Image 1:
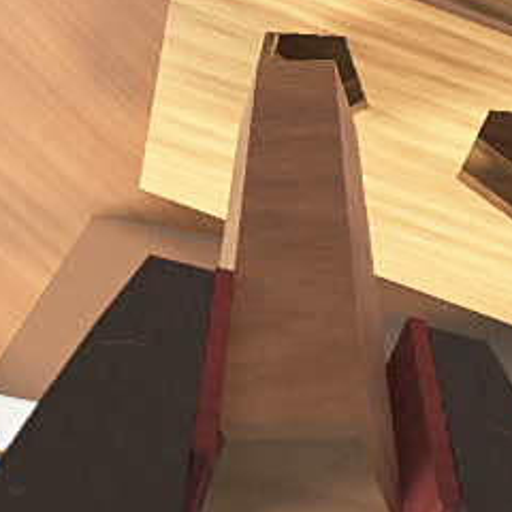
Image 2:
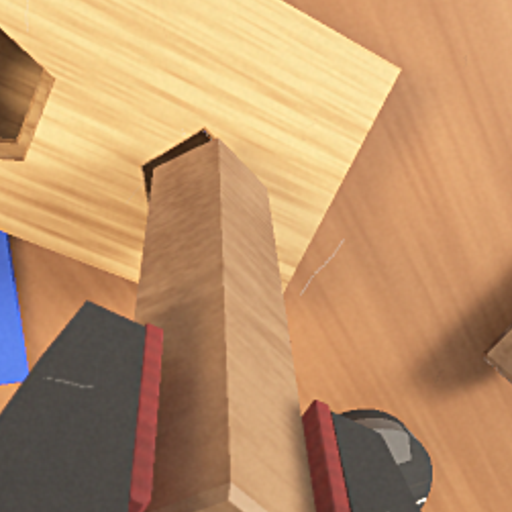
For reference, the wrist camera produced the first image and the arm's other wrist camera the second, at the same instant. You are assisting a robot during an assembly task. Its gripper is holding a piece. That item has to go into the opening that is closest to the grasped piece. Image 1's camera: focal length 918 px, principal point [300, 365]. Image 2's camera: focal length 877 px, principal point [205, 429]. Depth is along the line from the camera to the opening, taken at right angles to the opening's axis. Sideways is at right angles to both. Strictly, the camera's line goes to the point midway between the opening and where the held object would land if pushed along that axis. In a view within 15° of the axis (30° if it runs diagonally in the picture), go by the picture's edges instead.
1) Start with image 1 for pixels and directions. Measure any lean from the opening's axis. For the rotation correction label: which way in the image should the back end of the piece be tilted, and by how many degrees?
Left, 9°
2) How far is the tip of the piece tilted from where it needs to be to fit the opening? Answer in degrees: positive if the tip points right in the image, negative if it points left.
-9°
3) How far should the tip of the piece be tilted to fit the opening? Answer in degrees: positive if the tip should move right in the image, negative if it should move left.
+9°
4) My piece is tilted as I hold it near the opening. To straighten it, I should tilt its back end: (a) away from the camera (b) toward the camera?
a
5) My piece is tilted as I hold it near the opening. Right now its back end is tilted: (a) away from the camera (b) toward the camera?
b
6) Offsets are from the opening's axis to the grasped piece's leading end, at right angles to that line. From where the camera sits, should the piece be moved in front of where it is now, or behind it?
in front
